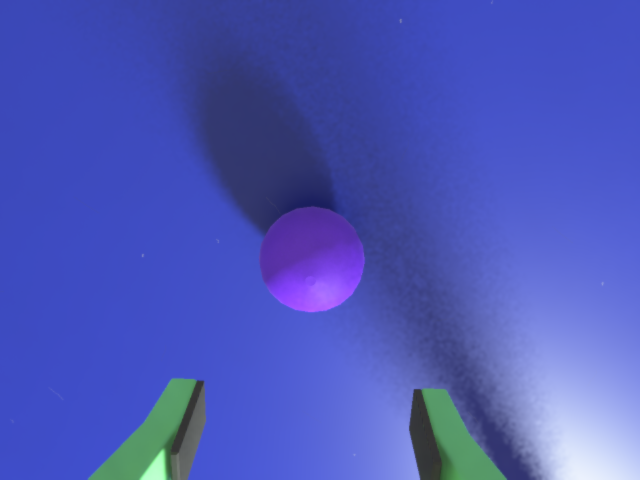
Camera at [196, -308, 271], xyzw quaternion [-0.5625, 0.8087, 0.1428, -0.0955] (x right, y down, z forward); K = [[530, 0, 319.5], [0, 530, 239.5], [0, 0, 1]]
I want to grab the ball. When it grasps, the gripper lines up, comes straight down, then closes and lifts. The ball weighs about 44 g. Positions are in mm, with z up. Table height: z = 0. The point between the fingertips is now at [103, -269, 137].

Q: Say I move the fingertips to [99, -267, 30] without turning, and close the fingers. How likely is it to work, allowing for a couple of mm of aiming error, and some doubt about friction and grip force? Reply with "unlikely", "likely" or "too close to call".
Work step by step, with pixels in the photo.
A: Open fingertips: [251, 273] and [377, 278]
Their height above the table: 30 mm
Way in: clear.
The fingers overlap it by 22 mm from their tips.
Width at the pads: 50 mm
Once gripped, the pads press on it about 10° from head-on.
Weight: about 44 g
Center of mass: [311, 259], 7 mm horizontally from the middle of where it's gripped
The pads can hold that.
Answer: likely
